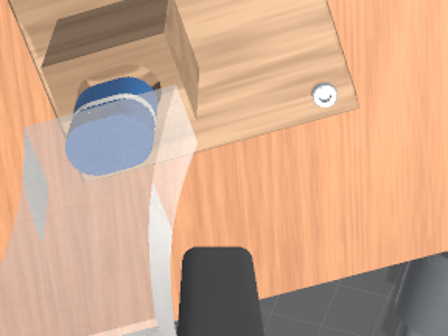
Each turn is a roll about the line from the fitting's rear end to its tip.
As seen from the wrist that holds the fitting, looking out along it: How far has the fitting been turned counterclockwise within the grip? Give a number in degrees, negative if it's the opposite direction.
17
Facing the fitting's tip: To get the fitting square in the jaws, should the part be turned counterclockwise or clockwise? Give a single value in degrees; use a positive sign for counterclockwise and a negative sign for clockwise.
17
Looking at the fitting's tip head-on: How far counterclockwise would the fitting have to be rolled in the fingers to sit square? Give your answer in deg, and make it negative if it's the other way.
17
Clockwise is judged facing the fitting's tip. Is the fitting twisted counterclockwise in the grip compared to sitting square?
no
